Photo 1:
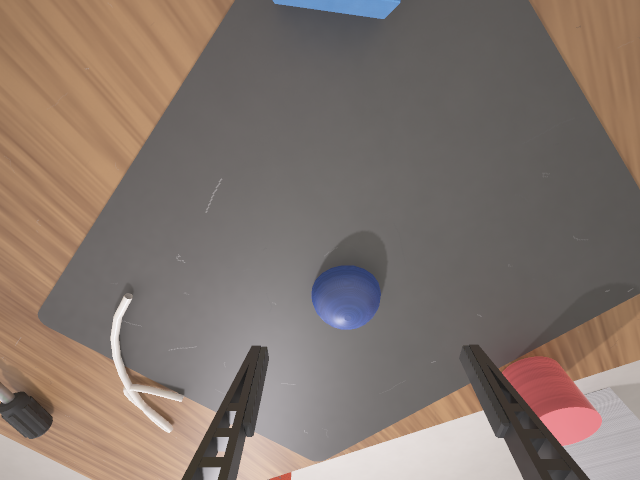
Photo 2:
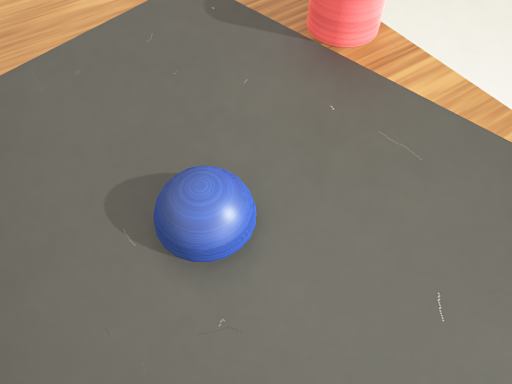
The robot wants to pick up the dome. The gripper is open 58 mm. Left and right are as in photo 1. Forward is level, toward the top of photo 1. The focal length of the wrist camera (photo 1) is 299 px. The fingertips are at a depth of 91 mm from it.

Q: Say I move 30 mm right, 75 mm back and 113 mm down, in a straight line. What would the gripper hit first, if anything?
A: The dome

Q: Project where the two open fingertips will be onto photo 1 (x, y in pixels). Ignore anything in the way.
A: (341, 300) and (418, 299)
